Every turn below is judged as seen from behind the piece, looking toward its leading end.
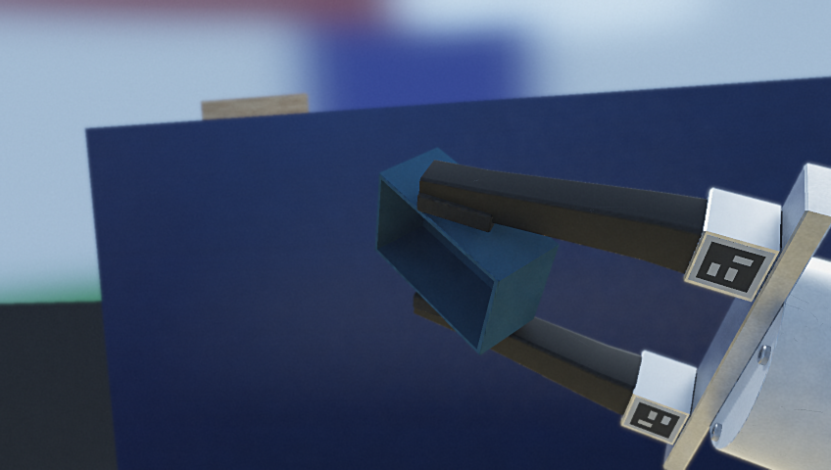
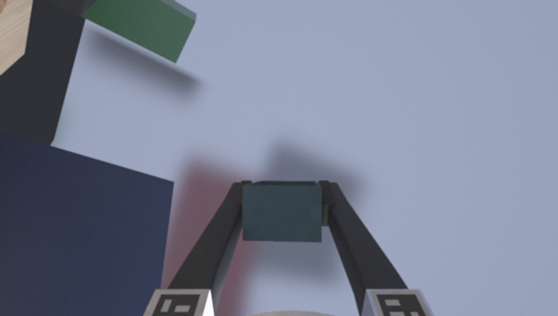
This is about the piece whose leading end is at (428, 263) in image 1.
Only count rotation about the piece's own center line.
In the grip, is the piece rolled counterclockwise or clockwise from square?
Counterclockwise
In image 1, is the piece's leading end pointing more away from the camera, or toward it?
Toward
